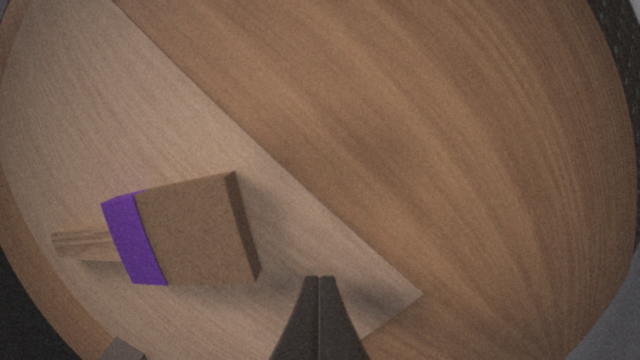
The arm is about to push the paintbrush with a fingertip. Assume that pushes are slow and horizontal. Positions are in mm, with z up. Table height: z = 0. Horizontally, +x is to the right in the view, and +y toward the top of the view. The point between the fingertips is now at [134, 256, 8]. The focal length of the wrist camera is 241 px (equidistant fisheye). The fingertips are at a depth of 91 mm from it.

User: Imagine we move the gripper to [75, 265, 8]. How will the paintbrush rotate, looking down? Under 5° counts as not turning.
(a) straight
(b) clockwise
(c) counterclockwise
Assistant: a
